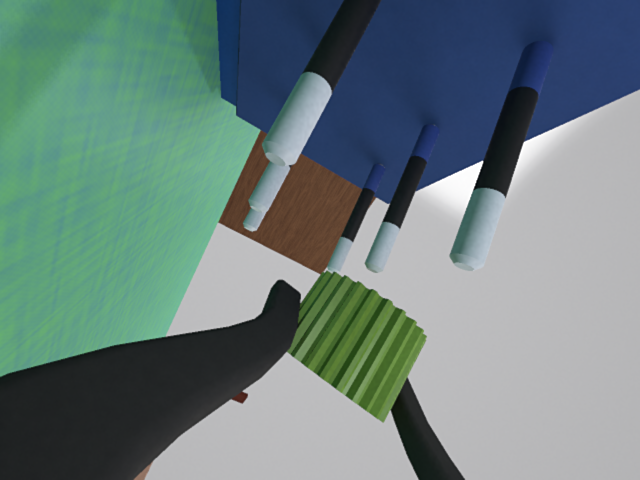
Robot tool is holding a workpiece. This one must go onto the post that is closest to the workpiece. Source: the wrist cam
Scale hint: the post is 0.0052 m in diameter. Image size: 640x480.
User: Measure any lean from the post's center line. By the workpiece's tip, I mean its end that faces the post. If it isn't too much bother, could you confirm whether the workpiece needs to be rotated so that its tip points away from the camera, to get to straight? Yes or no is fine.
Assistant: No

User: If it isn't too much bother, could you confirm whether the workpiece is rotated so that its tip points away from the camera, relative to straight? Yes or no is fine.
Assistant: Yes

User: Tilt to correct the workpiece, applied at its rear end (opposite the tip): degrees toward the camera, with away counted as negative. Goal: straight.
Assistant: -7.7°

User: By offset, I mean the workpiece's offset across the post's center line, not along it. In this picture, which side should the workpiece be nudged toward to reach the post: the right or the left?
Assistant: It should be nudged toward the left.

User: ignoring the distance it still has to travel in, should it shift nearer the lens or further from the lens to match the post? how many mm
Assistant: further from the lens, 2.9 mm

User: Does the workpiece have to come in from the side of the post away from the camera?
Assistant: No

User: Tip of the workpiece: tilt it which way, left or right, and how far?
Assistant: 8.8° to the left

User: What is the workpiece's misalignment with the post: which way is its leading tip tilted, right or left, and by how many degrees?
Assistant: Right, 8.8 degrees

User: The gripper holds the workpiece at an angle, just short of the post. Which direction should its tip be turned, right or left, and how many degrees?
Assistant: Left, 8.8 degrees
